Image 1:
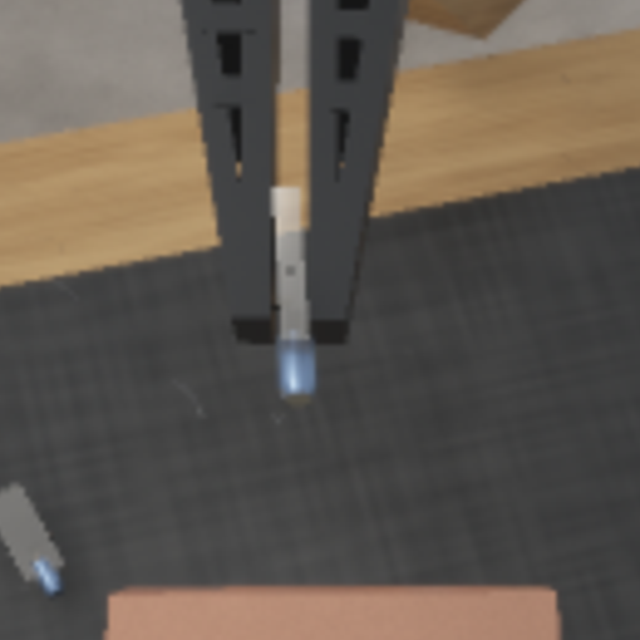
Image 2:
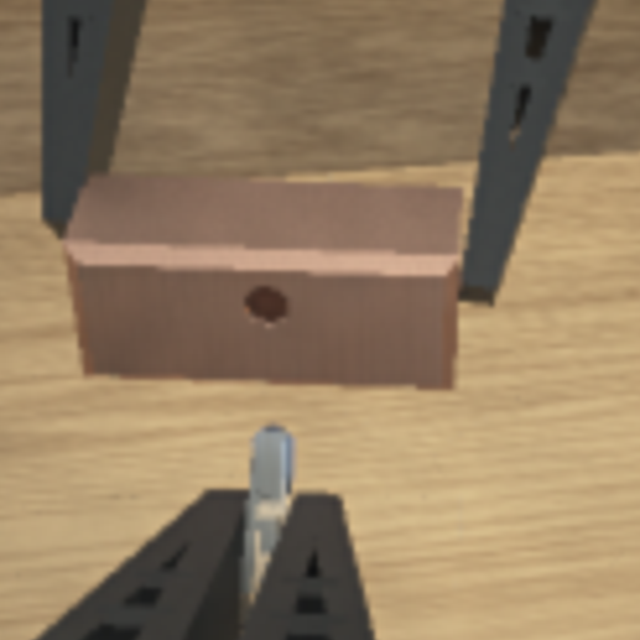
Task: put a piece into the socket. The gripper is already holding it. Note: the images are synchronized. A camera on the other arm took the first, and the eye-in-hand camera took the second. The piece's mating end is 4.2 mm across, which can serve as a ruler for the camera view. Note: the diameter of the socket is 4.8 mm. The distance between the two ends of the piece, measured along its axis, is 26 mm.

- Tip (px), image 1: (298, 398)
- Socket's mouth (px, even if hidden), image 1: (332, 607)
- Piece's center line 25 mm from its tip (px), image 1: (287, 219)
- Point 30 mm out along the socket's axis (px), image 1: (330, 369)
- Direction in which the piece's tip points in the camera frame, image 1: [0.12, 0.90, -0.42]
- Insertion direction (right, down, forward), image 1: [0.06, 0.90, -0.43]
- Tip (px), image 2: (274, 435)
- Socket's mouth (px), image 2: (266, 305)
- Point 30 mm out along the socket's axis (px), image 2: (234, 483)
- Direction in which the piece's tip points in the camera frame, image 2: [-0.03, -0.67, 0.74]
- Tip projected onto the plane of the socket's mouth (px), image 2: (296, 292)
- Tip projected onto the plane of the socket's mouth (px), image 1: (298, 599)
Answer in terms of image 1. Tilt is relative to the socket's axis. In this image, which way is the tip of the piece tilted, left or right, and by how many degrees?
Right, 3 degrees
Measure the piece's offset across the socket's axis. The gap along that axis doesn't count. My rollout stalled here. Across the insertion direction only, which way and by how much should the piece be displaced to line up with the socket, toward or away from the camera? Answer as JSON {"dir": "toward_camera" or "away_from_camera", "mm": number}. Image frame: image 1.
{"dir": "away_from_camera", "mm": 2}
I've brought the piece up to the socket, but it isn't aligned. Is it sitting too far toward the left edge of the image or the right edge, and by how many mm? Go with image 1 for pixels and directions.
The left edge, 3 mm
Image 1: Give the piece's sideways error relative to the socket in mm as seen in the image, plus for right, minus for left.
-3 mm
